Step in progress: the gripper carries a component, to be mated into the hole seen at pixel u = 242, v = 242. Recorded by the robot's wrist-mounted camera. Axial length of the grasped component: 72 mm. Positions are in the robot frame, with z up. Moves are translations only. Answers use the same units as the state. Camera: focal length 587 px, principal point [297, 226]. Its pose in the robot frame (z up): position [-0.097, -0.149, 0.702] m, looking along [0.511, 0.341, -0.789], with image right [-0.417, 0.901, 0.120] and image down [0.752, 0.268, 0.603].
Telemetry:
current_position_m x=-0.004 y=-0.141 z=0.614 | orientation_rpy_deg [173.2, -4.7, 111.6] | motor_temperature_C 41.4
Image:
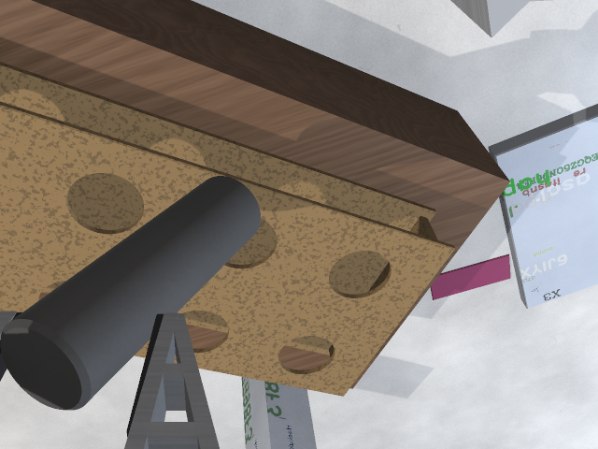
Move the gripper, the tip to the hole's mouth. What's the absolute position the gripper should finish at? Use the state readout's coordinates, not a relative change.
x=0.016 y=-0.128 z=0.601
